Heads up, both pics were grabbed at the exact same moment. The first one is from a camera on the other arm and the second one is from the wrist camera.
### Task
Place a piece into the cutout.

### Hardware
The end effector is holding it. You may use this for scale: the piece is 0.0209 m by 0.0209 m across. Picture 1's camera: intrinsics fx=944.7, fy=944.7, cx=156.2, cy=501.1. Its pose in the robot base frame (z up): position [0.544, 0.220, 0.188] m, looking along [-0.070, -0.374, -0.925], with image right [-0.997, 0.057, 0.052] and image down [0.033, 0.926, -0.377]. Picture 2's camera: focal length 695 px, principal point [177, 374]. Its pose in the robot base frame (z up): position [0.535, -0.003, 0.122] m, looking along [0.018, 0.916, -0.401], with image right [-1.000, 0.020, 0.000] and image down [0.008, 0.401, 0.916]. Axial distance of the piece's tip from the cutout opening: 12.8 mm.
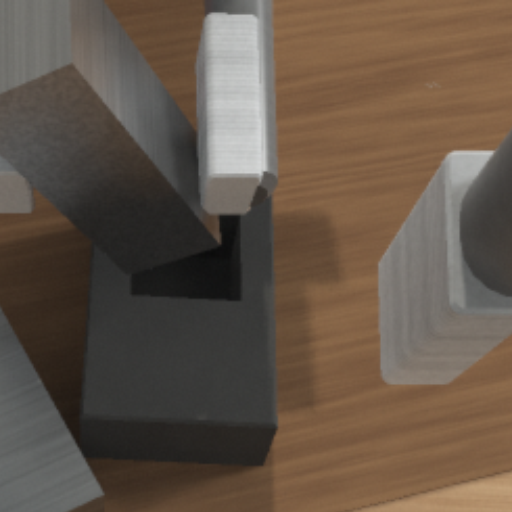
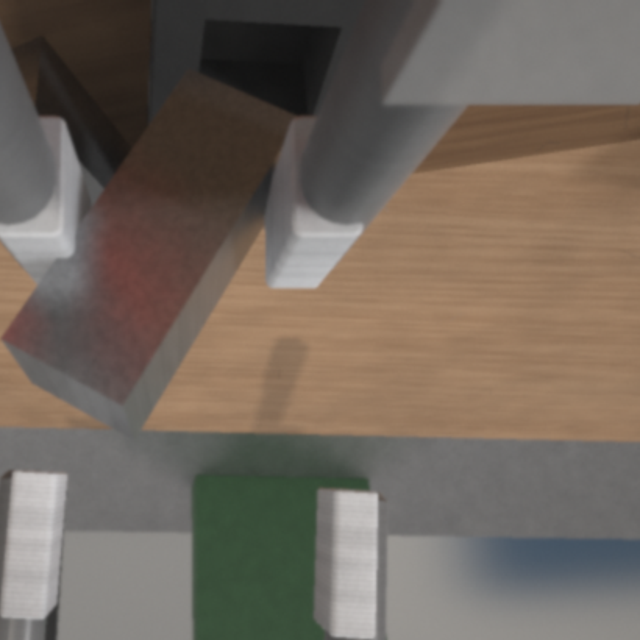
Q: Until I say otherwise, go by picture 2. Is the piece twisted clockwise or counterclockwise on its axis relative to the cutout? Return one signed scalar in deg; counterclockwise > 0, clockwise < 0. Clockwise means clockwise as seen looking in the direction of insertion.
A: 4
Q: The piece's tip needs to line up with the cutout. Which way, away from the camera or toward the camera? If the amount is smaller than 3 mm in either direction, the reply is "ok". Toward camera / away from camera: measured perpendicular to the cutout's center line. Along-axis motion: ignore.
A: ok
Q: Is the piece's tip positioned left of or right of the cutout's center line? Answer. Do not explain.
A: Left
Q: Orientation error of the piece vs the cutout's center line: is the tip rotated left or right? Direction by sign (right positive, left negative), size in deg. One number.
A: 30
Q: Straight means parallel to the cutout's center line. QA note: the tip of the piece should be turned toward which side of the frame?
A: Left
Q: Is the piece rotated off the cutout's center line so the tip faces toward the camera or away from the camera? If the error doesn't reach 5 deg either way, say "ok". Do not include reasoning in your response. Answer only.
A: ok
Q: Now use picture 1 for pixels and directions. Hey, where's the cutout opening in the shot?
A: [186, 252]
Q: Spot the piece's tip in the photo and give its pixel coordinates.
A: [170, 216]
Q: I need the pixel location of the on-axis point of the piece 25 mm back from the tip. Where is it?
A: [110, 146]
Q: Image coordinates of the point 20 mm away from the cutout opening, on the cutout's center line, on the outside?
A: [195, 189]
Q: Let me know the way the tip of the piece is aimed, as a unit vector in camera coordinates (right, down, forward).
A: [0.45, 0.24, 0.86]
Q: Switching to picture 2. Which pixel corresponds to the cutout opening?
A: [261, 78]
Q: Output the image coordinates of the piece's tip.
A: [239, 133]
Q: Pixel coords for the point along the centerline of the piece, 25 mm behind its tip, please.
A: [170, 241]
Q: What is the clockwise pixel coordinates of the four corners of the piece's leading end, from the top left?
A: [188, 68], [300, 117], [284, 191], [189, 147]
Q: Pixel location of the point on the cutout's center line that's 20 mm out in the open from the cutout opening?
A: [267, 163]
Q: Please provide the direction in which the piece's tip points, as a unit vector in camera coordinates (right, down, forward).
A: [0.50, -0.83, 0.27]
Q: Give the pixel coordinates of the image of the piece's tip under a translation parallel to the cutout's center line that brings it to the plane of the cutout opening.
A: [237, 80]
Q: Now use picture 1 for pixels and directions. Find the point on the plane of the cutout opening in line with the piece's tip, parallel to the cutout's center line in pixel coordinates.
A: [166, 254]
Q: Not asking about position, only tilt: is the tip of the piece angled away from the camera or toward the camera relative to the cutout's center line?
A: Away
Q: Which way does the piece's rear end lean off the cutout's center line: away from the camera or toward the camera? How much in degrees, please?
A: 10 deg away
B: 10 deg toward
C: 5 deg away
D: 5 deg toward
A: B
